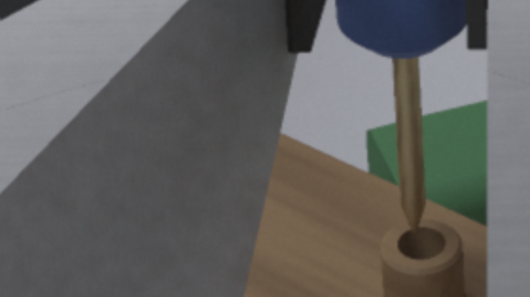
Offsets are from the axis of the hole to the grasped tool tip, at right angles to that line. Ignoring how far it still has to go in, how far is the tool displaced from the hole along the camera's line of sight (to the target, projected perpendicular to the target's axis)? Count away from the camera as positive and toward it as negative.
-0.6 mm

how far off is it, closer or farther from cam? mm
closer, 0.6 mm

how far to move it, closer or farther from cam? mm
farther, 0.6 mm
